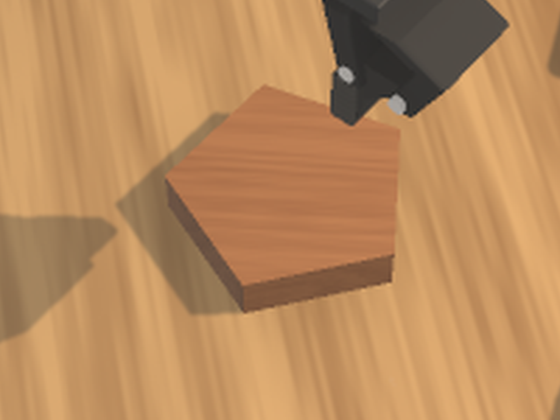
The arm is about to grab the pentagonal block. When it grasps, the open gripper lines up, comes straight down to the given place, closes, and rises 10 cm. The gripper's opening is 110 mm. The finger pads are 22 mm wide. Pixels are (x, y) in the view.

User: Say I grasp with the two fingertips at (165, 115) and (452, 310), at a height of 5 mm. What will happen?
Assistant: It's held firmly, and lifts cleanly.
